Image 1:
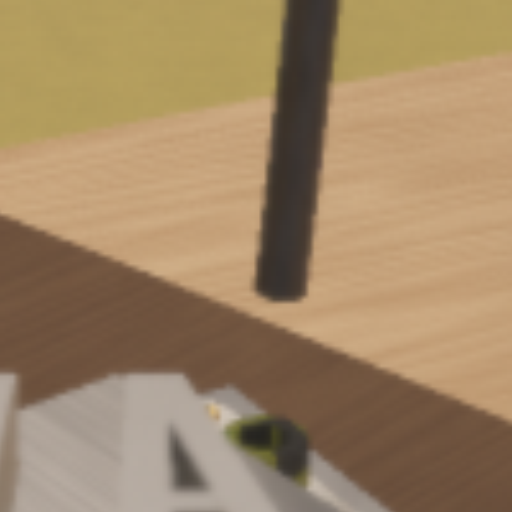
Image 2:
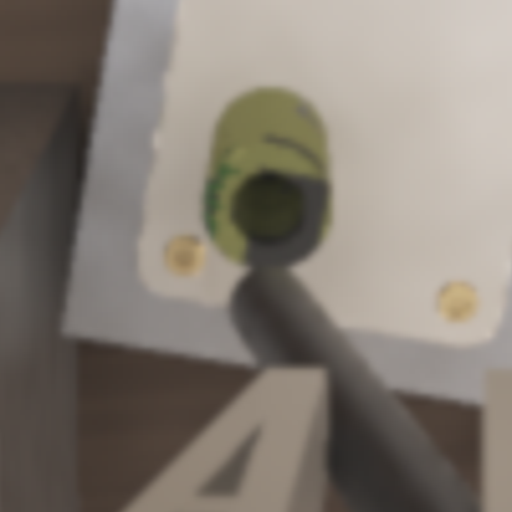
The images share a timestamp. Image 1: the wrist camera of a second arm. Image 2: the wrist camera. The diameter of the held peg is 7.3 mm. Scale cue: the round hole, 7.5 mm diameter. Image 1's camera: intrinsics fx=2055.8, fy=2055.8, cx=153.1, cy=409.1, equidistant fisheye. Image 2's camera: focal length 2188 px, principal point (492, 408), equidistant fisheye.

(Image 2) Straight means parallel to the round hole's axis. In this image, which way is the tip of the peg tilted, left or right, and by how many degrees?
Left, 10 degrees
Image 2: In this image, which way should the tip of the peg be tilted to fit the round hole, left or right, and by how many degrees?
Right, 10 degrees
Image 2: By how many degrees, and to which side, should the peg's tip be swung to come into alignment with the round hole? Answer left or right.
10 degrees, right
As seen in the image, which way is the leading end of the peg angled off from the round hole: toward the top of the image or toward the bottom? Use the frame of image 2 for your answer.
bottom
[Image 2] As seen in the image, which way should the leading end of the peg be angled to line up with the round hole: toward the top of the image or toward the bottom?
top
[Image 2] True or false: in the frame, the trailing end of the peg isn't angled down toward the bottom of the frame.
True
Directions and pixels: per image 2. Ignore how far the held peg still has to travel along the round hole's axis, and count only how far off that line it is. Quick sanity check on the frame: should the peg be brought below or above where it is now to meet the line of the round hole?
Above
